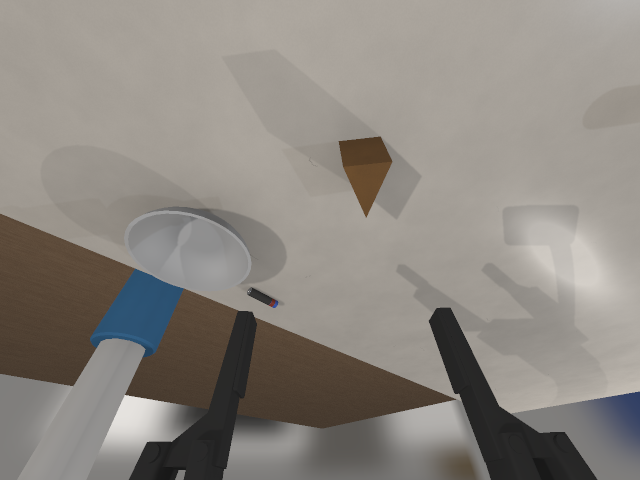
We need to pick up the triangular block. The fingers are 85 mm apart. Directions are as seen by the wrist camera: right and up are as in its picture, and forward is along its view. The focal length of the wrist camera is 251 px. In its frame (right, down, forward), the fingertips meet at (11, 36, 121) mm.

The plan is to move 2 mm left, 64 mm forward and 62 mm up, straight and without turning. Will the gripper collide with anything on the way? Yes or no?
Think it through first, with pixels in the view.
Path of the gripper's tip: (343, 315) to (333, 204)
Height above the table: 128 mm to 39 mm
Nothing is in the way.
Answer: No

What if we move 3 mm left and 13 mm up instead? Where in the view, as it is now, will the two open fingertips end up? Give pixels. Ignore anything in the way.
(248, 289) and (425, 286)

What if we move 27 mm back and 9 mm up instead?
(236, 314) and (463, 310)

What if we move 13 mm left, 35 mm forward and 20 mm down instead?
(248, 332) and (385, 330)
